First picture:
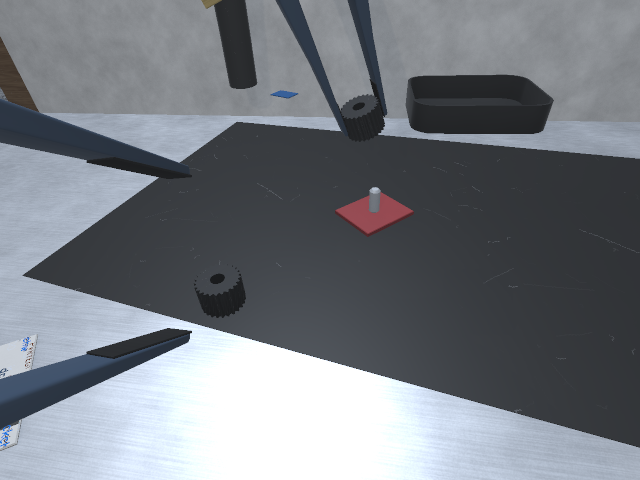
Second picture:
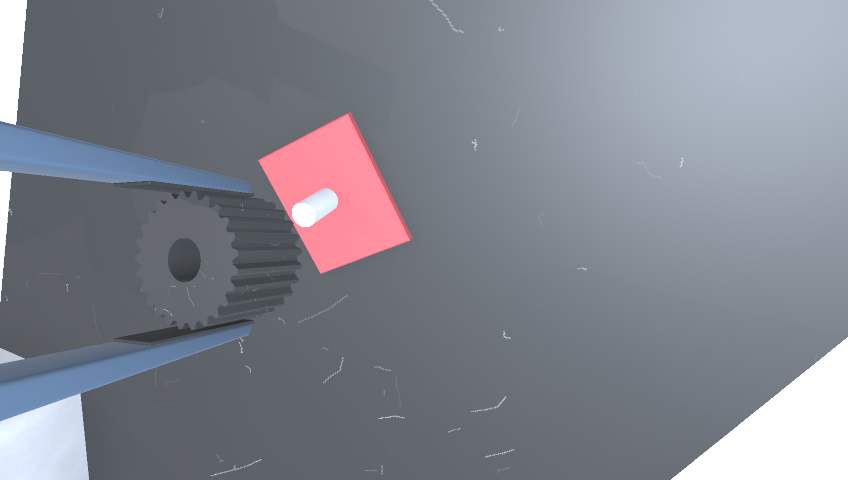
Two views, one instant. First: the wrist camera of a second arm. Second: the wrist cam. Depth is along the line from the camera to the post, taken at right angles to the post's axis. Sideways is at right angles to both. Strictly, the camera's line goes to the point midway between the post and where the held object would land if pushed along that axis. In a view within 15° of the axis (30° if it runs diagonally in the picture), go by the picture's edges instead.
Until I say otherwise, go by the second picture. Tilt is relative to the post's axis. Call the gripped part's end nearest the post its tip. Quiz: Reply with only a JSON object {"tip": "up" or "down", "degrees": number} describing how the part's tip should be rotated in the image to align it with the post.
{"tip": "up", "degrees": 21}
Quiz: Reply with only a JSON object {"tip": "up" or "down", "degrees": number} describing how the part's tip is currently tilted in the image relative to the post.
{"tip": "down", "degrees": 21}
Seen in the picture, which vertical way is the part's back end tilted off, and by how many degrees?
Up, 21°
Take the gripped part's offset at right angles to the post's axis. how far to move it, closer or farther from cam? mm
farther, 14 mm
